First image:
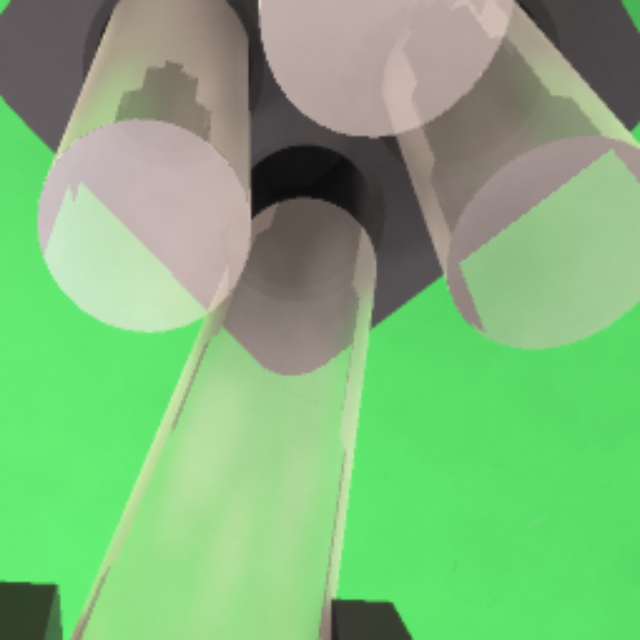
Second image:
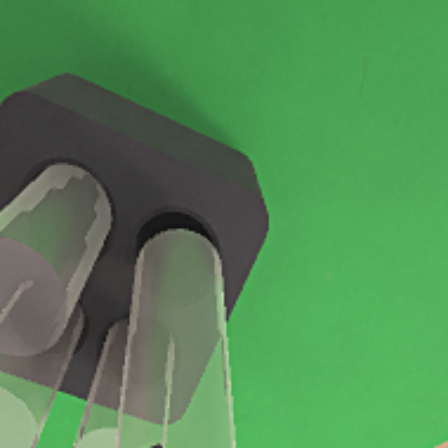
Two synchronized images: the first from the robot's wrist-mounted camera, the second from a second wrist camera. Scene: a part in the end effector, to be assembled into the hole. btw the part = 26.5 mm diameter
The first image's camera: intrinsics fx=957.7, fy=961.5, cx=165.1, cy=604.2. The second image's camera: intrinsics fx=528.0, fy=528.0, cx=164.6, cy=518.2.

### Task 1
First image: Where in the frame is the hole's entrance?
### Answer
(301, 224)

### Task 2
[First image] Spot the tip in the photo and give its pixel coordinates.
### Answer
(303, 270)

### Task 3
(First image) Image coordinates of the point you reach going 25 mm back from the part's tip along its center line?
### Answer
(287, 329)

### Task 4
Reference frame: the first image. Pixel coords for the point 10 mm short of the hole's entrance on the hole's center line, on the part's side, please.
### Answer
(303, 246)

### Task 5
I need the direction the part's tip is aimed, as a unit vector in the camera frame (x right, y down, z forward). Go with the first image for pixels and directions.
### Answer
[0.21, -0.65, 0.73]

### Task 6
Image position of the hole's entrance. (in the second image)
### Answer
(172, 260)

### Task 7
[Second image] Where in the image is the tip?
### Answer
(178, 272)

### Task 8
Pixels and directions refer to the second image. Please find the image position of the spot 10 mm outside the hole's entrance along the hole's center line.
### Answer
(171, 270)

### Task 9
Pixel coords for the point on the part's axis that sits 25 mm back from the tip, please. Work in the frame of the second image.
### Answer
(177, 317)

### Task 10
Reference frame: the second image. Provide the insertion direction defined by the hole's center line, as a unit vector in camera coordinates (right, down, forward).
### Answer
[0.06, -0.69, 0.72]

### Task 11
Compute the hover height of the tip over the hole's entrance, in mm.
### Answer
14

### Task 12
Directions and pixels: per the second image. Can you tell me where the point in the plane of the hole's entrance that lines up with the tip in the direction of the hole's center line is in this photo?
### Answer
(180, 256)

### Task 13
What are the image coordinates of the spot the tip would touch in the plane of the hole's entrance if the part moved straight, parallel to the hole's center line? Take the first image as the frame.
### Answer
(299, 238)

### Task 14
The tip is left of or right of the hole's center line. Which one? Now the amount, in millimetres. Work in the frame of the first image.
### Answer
1 mm left

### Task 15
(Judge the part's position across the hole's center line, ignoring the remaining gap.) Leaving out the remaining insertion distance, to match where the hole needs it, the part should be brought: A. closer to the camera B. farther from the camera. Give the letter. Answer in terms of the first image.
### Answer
A

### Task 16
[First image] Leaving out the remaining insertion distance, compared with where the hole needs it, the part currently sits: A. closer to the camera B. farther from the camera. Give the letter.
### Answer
B

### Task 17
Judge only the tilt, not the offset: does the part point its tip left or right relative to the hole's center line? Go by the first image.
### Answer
right

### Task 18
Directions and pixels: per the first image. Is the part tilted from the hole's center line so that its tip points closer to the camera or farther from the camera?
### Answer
farther

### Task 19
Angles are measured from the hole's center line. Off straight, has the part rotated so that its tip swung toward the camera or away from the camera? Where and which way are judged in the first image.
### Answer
Away from the camera
